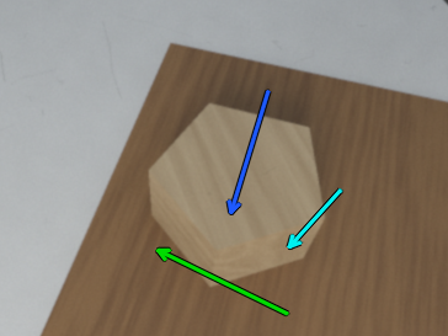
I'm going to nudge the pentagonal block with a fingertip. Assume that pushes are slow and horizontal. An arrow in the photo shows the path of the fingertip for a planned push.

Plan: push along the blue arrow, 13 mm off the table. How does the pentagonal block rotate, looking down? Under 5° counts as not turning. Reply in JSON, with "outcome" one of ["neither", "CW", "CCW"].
{"outcome": "neither"}

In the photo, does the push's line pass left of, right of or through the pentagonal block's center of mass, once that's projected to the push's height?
Through it

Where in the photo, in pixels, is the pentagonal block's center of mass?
(236, 194)

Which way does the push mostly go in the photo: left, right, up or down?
down

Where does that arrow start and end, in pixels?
From (268, 91) to (231, 212)
